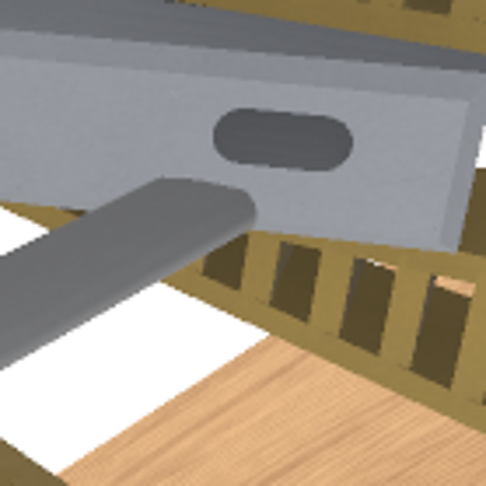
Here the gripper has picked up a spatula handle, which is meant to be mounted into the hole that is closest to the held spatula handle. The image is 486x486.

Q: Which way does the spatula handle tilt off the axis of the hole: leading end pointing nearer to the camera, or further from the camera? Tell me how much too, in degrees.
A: 10° further
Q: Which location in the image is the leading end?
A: (218, 195)
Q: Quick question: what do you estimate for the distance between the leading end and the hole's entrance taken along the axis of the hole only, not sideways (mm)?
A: 16.4
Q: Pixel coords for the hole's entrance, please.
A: (282, 140)
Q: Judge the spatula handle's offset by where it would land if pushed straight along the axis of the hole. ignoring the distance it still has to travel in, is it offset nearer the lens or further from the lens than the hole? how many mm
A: nearer the lens, 0.8 mm
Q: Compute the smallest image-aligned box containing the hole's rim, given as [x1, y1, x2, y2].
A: [212, 108, 352, 171]
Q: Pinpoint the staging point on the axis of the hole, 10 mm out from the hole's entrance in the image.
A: (278, 180)
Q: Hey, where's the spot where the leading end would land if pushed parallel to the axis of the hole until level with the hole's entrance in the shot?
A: (227, 129)
